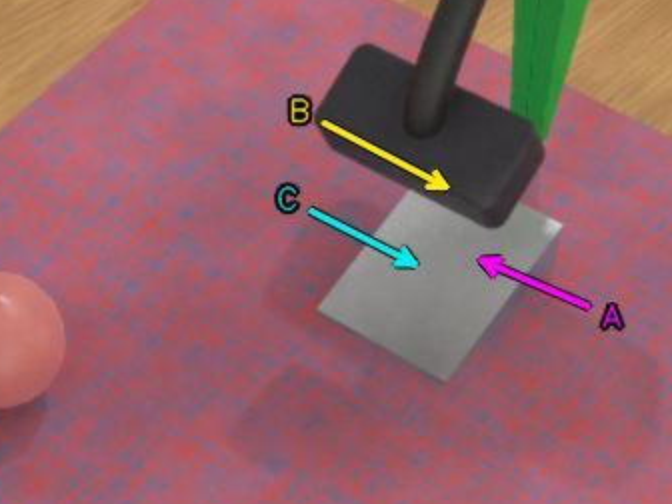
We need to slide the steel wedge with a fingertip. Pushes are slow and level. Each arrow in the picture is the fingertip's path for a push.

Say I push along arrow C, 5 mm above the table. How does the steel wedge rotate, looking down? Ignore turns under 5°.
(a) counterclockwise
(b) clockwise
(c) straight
a
